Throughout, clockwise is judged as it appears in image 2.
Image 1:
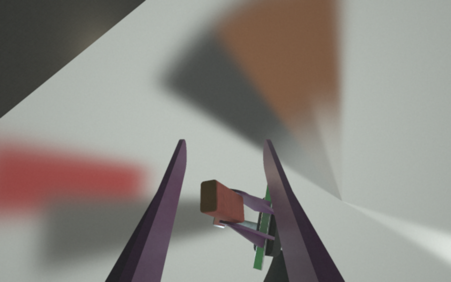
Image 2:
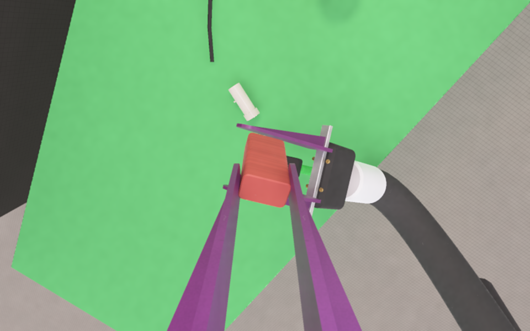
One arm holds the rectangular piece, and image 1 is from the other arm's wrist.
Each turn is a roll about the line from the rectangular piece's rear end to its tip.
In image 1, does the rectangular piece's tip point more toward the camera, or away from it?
Toward

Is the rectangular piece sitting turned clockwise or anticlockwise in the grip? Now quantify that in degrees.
Clockwise, 16 degrees
